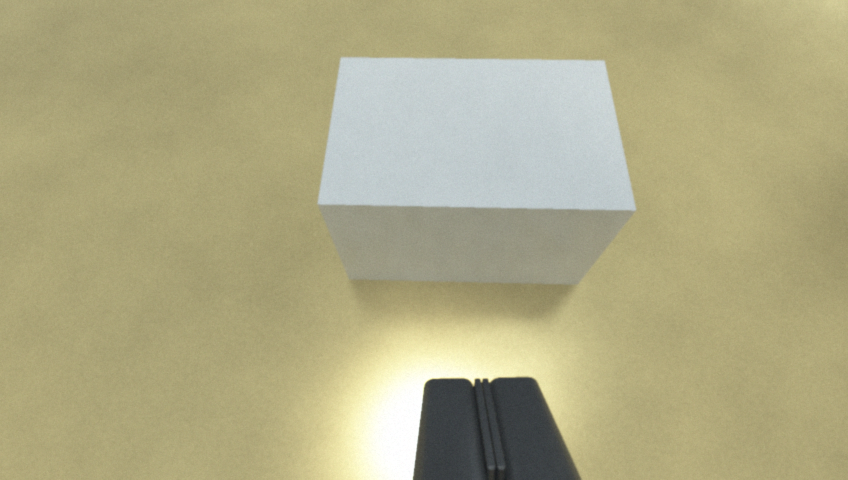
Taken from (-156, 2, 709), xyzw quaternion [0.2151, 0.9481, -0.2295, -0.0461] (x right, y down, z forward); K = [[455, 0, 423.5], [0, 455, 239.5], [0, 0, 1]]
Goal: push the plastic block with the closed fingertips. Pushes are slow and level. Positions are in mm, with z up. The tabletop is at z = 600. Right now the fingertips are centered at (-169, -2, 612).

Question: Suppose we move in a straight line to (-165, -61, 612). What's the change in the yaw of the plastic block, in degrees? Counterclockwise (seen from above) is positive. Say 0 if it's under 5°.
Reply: -34

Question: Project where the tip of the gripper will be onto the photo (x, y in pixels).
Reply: (352, 200)

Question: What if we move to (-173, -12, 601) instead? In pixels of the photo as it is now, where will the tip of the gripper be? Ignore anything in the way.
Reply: (471, 374)

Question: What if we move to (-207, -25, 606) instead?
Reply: (569, 262)

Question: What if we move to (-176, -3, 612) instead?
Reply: (507, 401)

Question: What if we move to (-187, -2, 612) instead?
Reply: (555, 379)
